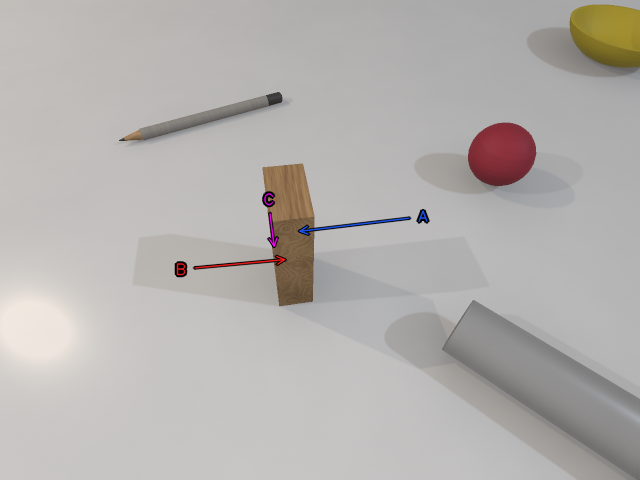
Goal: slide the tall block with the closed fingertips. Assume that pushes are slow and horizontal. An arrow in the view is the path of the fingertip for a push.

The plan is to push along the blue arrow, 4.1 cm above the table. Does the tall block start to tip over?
Yes.
